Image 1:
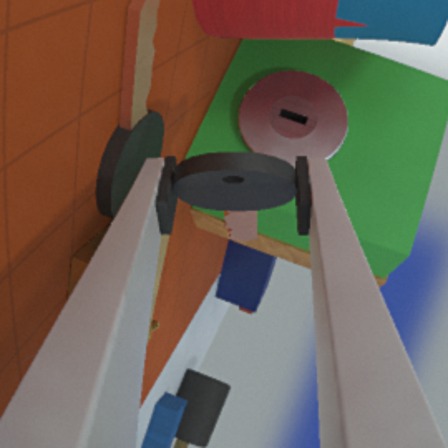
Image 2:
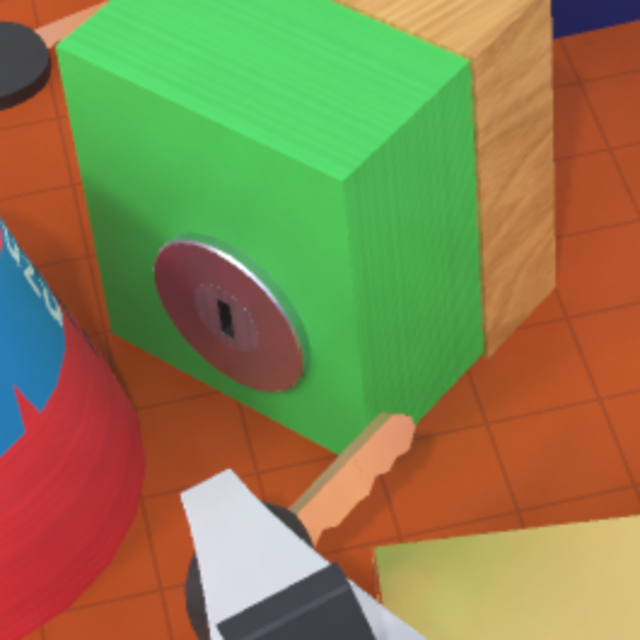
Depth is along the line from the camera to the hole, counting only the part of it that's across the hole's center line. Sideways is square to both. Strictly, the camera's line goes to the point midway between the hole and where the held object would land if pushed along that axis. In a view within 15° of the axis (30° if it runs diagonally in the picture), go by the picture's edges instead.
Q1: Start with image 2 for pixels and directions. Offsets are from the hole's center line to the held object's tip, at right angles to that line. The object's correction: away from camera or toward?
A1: Away from the camera.
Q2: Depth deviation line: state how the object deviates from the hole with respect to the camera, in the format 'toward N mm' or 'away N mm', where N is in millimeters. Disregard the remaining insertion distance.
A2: toward 19.8 mm
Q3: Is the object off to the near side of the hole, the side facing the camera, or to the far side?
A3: near
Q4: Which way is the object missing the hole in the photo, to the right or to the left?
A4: It's missing it to the right.
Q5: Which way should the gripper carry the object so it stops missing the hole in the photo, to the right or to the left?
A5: It should carry it to the left.
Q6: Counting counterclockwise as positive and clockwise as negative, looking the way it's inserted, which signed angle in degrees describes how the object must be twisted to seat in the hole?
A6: -21°
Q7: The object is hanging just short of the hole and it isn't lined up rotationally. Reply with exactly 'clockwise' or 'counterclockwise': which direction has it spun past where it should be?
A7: counterclockwise
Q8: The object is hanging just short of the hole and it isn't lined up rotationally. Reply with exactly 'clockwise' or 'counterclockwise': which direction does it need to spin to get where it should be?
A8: clockwise
